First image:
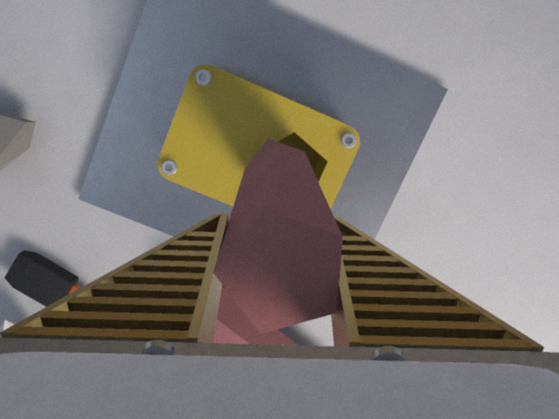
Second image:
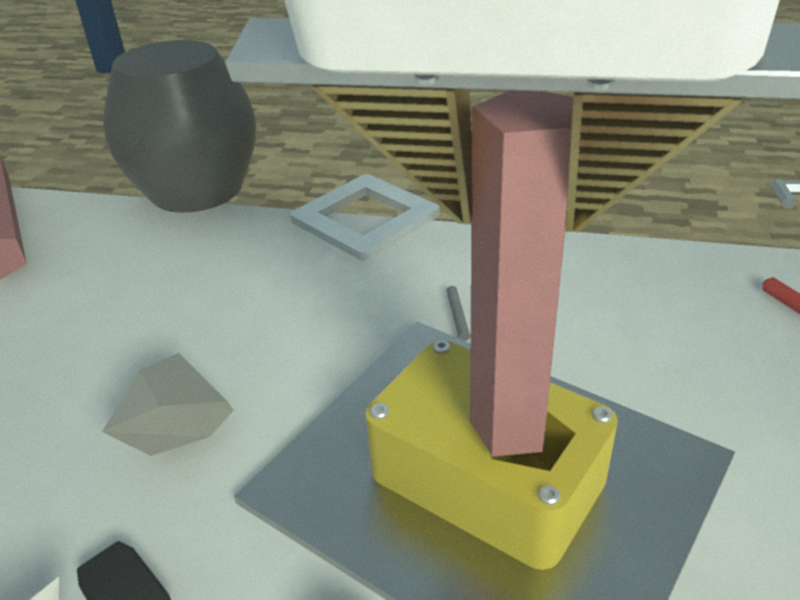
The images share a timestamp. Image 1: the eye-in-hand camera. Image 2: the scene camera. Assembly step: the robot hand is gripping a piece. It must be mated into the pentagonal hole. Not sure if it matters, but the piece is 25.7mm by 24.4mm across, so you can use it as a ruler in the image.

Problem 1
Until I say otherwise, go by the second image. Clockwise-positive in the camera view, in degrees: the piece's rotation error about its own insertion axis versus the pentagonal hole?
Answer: -21.4°
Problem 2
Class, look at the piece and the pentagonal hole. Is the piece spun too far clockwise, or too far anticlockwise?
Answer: anticlockwise
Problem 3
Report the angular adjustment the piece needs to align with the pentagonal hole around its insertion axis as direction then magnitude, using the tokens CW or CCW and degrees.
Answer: CW 21.4
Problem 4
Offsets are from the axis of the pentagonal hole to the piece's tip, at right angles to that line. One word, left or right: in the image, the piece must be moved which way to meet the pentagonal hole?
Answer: right
